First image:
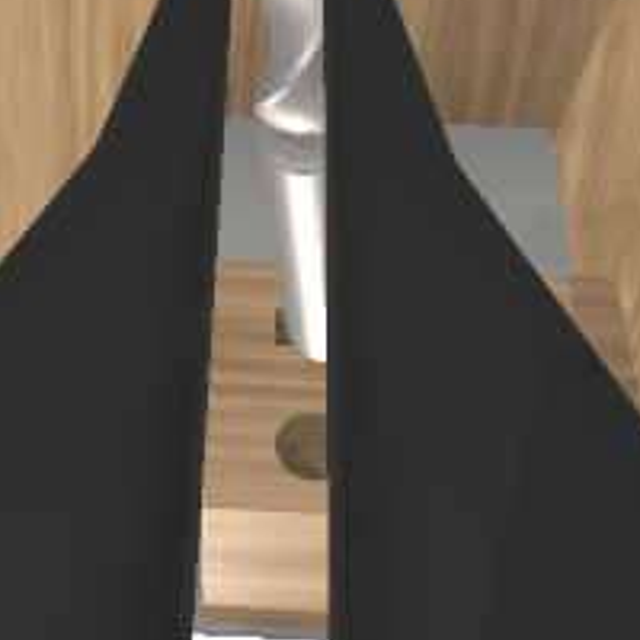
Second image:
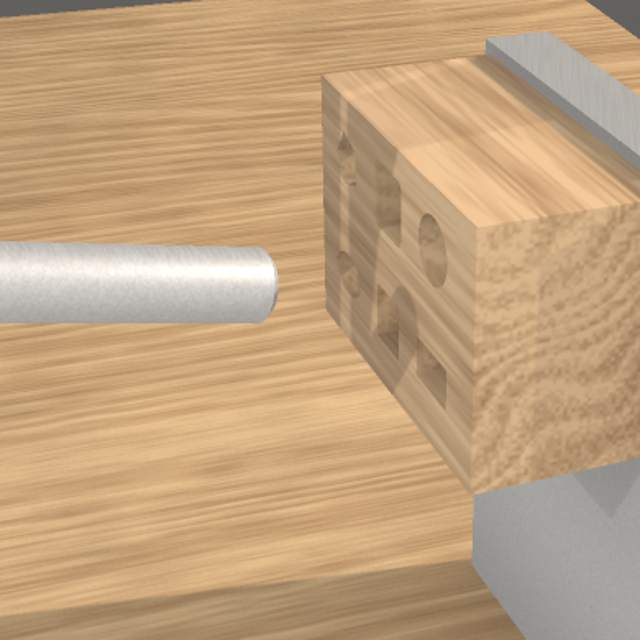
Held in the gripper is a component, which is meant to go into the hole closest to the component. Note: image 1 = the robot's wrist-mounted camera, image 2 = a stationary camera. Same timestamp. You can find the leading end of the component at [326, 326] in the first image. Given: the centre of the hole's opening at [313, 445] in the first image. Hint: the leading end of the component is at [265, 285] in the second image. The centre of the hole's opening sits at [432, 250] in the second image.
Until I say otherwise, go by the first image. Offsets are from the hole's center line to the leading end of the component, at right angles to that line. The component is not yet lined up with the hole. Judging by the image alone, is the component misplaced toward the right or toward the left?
Toward the right
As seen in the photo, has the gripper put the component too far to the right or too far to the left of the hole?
It has put it too far to the right.
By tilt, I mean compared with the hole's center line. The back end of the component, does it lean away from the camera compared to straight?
No
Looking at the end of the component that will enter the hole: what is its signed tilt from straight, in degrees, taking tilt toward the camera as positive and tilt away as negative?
-13°
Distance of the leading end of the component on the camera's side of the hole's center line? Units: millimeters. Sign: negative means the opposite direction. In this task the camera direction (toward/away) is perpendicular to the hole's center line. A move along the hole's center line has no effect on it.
-1.9
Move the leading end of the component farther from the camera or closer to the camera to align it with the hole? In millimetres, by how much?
closer, 1.9 mm
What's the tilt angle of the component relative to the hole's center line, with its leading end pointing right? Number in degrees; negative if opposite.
4
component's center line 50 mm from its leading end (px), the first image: [308, 164]
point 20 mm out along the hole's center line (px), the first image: [318, 374]
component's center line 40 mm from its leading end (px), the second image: [32, 282]
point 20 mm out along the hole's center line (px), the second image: [323, 268]
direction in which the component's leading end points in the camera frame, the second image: [0.83, -0.01, 0.55]
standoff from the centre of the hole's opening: 30.1 mm
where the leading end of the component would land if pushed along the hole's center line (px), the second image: [430, 258]
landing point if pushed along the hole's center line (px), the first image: [319, 436]
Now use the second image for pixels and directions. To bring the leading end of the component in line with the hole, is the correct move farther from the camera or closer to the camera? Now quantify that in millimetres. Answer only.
closer, 1.8 mm
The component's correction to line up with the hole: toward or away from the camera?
Toward
